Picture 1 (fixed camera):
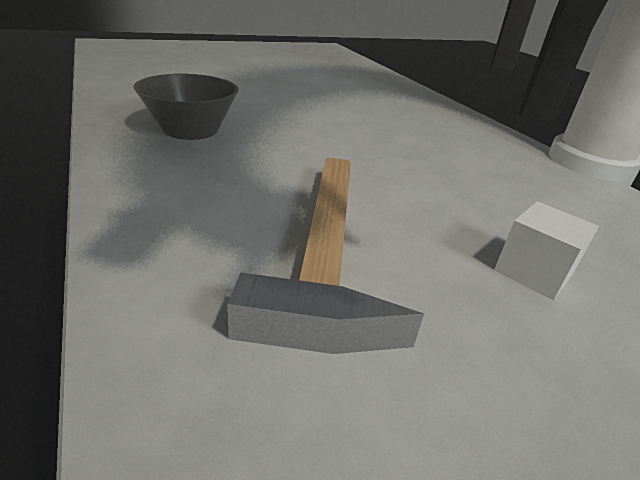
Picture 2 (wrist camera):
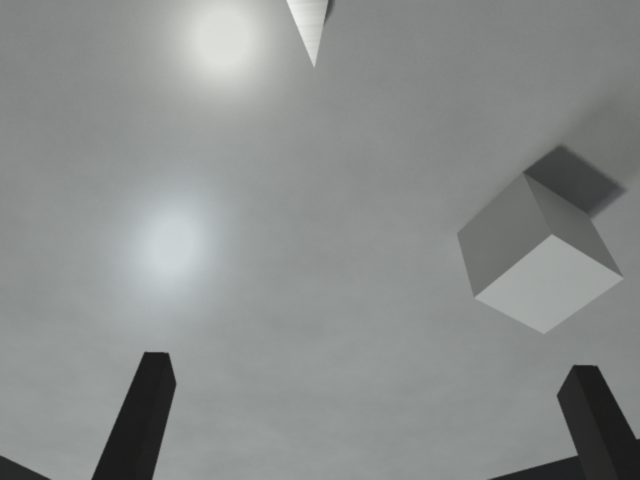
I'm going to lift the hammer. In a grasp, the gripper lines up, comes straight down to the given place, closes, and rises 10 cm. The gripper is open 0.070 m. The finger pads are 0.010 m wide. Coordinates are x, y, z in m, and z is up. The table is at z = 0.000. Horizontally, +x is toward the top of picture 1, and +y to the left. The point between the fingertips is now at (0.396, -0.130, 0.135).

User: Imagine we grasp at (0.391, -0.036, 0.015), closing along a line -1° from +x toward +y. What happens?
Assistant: It's held firmly, and lifts cleanly.
